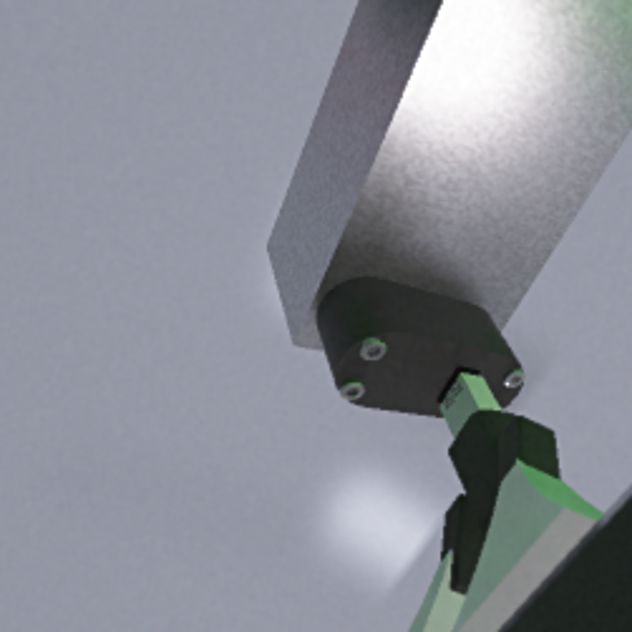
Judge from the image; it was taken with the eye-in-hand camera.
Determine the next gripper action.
It's lined up and straight, so guide it straight in.
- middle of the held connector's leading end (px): (460, 391)
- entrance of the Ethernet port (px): (457, 386)
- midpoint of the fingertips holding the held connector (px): (497, 474)
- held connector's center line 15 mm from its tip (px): (482, 434)
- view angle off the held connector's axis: 48.0 degrees
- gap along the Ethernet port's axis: 2 mm
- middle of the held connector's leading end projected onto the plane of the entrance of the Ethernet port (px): (458, 386)
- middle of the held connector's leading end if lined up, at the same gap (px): (460, 391)
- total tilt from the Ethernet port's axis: 0.6 degrees
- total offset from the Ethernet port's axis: 0 mm
